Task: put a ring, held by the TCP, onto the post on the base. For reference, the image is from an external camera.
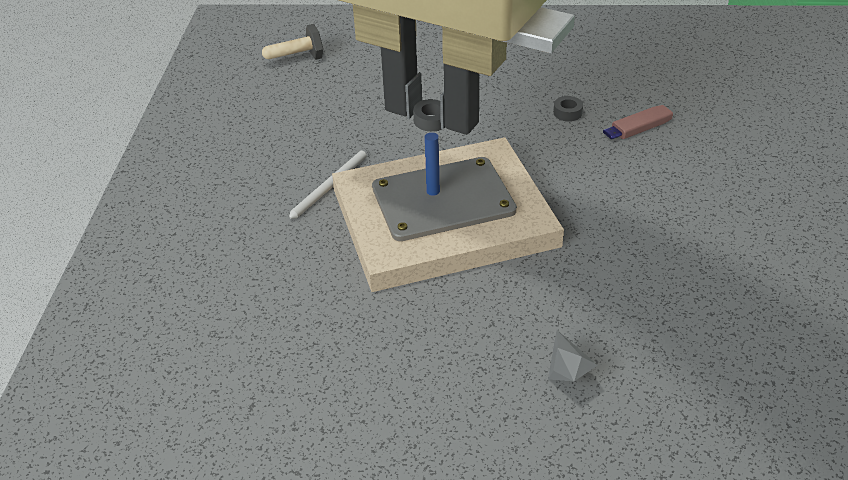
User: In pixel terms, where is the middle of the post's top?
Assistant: (431, 136)
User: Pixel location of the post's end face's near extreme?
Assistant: (431, 140)
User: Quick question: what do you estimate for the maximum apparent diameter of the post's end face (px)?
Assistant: 14 px
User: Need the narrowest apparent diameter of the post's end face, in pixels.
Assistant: 8 px
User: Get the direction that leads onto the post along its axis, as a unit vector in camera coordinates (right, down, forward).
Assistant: [0.03, 0.74, 0.68]
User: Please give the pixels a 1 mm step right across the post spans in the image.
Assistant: 2.2
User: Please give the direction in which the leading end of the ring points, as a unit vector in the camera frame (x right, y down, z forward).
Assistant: [-0.04, 0.71, 0.70]
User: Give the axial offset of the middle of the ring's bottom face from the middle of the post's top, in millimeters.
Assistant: 8.5 mm
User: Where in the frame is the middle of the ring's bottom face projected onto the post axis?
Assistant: (431, 121)
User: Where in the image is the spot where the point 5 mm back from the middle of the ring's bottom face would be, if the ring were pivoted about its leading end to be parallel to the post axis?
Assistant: (430, 111)
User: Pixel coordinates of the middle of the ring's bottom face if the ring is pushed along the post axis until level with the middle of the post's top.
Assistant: (431, 136)
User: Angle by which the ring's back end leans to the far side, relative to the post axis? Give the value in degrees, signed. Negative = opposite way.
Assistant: -2
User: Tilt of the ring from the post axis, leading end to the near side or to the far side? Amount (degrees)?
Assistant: Far side, 2°
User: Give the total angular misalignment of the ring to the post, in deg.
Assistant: 4°
